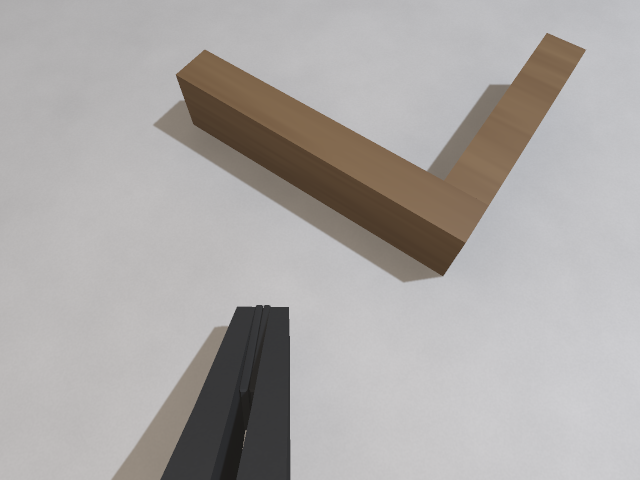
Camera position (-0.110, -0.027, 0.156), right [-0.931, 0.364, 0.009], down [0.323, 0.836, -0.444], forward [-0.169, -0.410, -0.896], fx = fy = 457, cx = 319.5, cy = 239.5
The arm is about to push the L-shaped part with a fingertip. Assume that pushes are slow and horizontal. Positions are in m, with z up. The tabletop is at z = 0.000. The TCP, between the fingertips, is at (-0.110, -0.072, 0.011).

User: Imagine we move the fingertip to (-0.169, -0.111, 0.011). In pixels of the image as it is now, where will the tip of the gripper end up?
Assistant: (378, 176)

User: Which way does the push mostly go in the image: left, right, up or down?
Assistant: up

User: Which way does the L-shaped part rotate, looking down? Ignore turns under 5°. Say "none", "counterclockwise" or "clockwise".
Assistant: none
